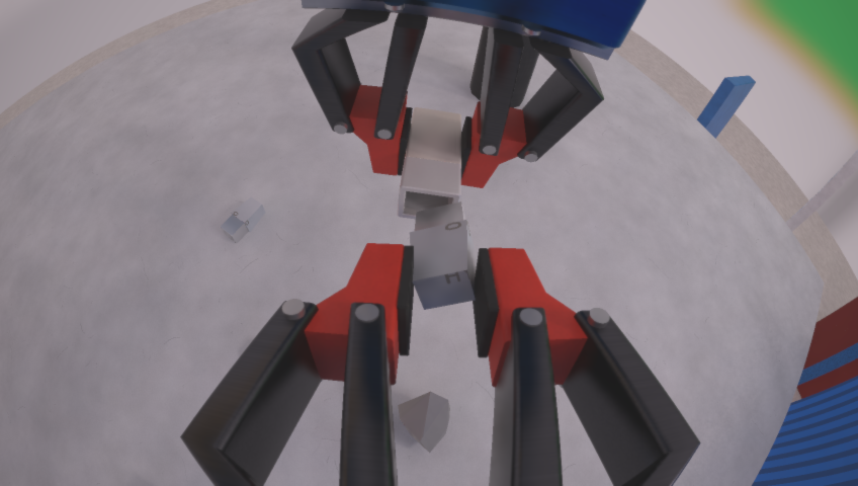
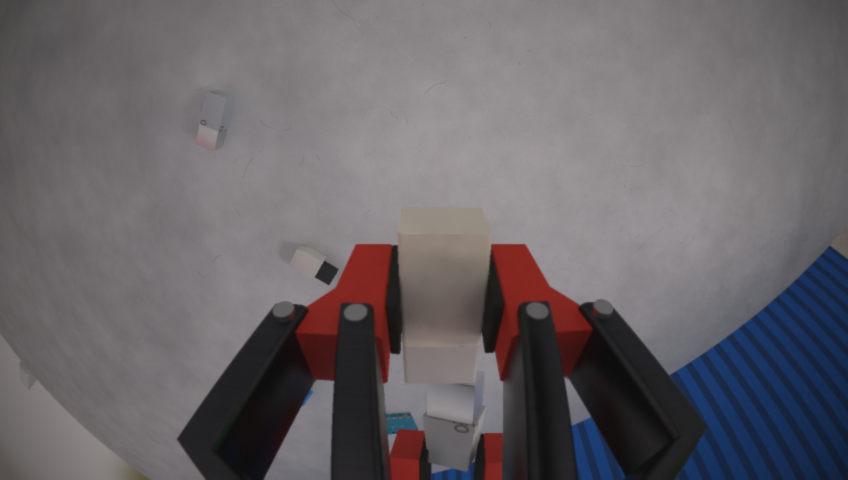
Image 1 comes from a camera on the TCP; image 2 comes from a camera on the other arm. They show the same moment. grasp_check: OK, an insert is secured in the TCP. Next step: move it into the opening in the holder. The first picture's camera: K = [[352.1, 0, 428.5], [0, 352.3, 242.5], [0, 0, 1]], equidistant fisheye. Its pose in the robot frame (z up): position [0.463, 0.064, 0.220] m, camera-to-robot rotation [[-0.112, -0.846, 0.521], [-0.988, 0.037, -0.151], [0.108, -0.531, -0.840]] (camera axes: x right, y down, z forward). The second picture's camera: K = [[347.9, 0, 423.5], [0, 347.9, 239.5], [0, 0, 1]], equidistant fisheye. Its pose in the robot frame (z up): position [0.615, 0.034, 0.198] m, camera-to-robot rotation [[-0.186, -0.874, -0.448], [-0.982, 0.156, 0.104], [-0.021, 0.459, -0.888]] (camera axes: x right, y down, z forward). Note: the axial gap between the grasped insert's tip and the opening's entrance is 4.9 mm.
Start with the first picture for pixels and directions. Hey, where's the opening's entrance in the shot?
[427, 206]
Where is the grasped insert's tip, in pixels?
[442, 220]
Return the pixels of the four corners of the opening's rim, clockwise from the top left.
[405, 191], [453, 198], [447, 220], [403, 214]
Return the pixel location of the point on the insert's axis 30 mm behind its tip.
[444, 278]
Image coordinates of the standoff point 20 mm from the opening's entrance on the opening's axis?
[422, 255]
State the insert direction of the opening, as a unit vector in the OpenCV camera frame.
[0.07, -0.82, 0.57]
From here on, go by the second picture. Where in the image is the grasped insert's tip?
[456, 374]
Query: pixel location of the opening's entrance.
[439, 364]
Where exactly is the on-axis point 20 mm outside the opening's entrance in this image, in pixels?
[437, 404]
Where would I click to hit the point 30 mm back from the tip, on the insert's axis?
[453, 448]
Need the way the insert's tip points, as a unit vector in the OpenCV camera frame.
[0.00, -1.00, -0.08]
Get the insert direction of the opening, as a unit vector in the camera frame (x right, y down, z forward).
[0.00, -0.90, -0.43]
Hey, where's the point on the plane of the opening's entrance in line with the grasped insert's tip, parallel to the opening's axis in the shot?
[457, 364]
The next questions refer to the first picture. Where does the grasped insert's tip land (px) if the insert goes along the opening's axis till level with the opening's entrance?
[443, 209]
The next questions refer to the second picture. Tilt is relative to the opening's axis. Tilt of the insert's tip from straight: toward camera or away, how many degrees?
Away, 20.4°
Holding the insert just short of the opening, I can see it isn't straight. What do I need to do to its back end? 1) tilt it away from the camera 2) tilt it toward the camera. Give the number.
1
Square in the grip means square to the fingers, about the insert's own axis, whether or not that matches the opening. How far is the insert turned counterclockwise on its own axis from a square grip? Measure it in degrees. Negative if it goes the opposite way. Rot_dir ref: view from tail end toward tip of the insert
17.4
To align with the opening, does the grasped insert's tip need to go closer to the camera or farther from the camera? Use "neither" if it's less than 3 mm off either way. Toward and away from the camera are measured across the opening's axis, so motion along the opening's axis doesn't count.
neither
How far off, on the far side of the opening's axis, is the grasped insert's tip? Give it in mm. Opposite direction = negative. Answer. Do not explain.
0.6
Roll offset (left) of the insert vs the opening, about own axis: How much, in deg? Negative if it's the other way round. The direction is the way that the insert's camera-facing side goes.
24.2
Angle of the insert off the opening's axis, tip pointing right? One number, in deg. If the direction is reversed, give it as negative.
-1.9
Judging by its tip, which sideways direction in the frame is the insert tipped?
Left
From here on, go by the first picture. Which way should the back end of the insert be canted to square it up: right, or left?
It should be canted left.
